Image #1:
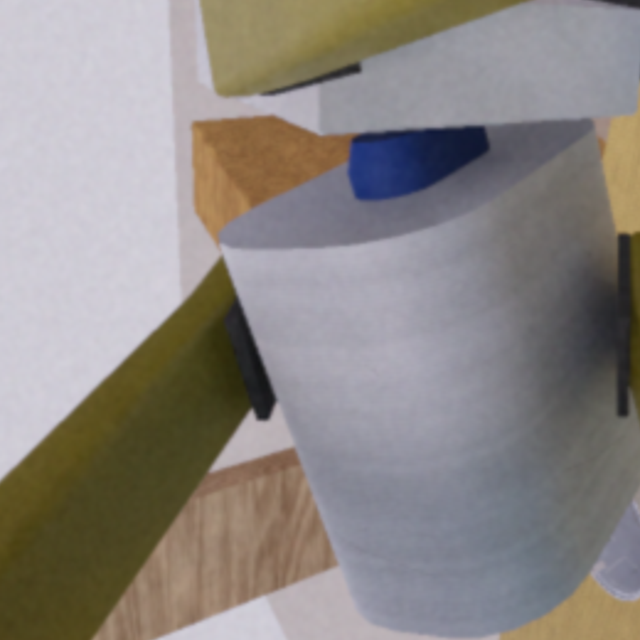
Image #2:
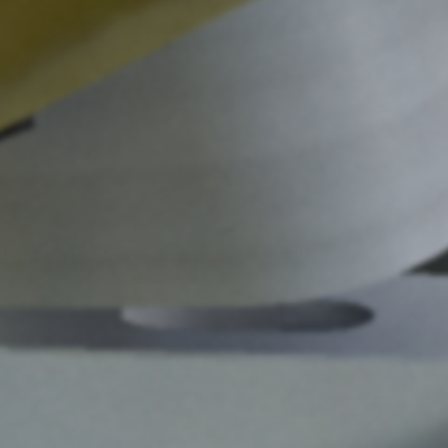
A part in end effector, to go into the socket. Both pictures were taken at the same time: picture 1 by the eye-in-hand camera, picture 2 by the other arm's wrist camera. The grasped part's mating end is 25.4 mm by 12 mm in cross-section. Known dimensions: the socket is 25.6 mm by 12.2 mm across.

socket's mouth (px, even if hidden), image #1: (420, 105)
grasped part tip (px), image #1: (412, 120)
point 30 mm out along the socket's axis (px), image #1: (413, 303)
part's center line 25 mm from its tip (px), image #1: (456, 279)
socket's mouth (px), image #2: (249, 313)
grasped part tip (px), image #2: (250, 282)
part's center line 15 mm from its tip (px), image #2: (208, 146)
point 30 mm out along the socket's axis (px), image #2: (243, 14)
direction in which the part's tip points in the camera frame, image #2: [0.18, 0.88, 0.45]
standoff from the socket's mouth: 3 mm
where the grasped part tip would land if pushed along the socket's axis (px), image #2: (250, 307)
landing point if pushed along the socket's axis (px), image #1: (412, 102)
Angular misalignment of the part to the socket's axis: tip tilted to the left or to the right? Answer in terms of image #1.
left
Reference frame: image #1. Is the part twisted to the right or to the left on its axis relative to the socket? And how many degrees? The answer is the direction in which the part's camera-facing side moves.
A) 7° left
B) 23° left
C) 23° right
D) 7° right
C
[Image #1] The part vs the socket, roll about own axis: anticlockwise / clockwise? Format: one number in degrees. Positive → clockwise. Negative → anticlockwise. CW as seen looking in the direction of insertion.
23
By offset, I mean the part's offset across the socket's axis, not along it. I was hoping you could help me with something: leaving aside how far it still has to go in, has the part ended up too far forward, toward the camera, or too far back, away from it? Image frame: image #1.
back
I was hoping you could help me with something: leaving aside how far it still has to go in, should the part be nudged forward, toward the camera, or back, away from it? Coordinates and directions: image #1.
forward
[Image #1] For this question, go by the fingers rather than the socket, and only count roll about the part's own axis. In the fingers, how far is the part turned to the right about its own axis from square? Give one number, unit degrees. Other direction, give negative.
-22
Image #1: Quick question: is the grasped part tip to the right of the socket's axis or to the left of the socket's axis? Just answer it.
left
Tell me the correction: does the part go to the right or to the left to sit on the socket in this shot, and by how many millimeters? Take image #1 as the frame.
To the right, 1 millimeter
